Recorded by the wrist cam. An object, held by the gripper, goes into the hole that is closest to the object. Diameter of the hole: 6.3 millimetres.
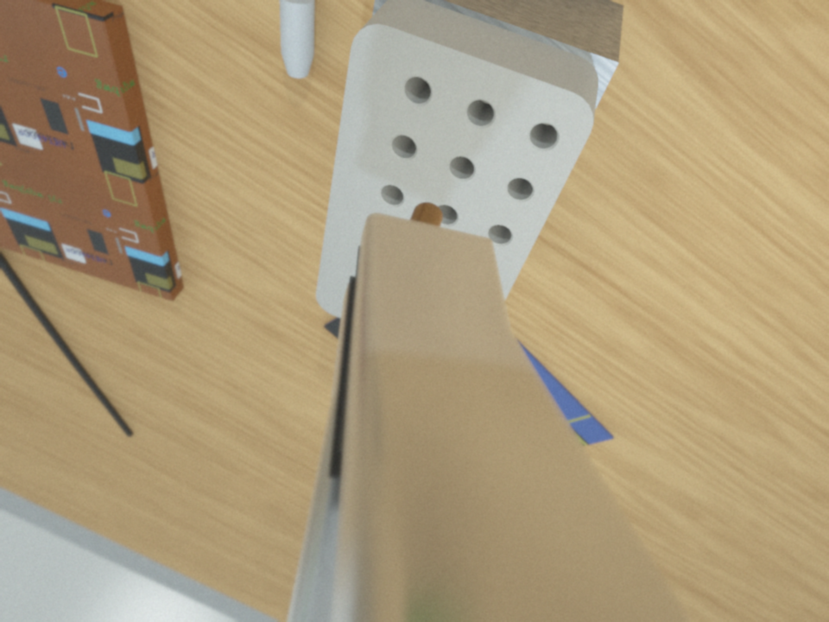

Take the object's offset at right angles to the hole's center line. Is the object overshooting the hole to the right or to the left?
left

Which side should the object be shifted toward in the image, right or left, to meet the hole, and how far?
Right, 1.6 mm

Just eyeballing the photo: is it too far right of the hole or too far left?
It's too far left.
